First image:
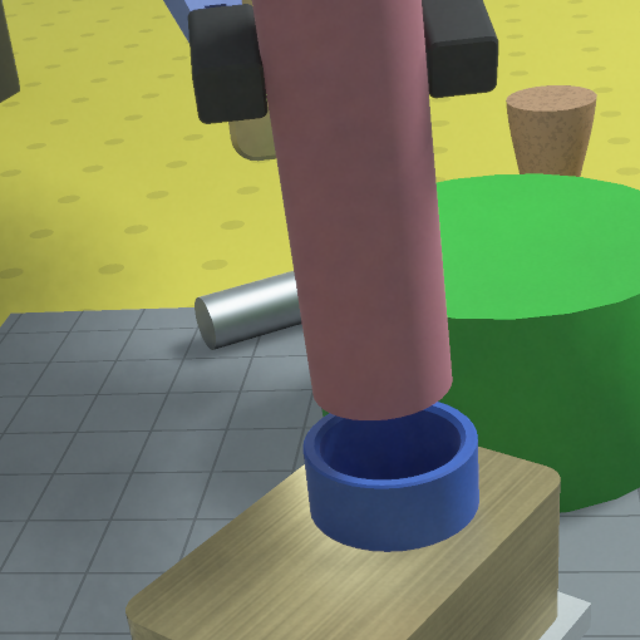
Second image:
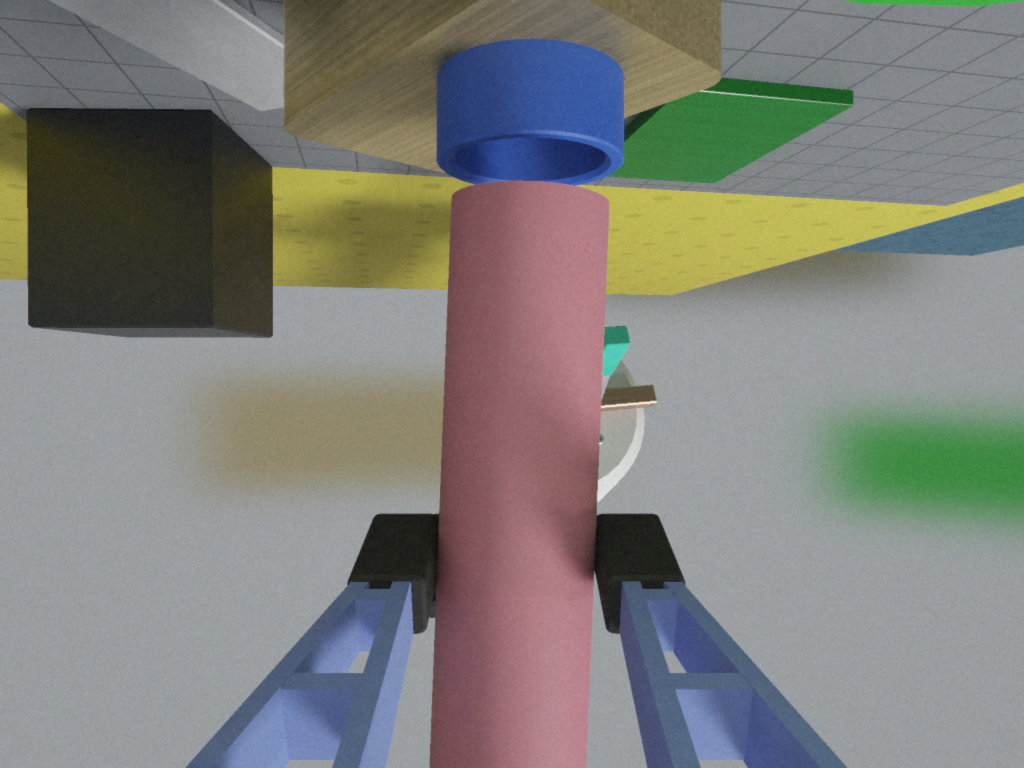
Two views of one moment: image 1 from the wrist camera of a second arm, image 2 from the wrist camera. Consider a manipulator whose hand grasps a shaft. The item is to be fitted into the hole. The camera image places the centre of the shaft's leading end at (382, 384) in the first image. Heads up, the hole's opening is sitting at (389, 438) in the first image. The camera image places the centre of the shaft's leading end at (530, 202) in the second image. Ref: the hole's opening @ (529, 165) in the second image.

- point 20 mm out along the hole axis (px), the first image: (382, 334)
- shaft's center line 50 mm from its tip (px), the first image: (348, 96)
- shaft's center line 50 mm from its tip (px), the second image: (517, 524)
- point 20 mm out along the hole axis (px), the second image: (529, 287)
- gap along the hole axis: 7.6 mm
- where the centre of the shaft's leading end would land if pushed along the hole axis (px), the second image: (530, 153)
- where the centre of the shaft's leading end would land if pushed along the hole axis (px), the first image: (384, 421)
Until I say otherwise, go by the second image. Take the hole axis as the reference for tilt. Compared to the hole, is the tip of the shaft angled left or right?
Right.
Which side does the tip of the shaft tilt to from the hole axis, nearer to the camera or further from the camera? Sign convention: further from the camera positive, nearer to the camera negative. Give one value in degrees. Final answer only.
0
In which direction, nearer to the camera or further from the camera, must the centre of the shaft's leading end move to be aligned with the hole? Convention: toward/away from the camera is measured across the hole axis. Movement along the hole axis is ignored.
further
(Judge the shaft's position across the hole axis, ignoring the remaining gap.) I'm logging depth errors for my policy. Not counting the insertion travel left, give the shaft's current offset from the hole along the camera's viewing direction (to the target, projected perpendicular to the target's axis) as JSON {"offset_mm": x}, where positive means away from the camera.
{"offset_mm": -5.9}
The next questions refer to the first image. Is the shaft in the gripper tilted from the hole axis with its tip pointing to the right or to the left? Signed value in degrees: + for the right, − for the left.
2
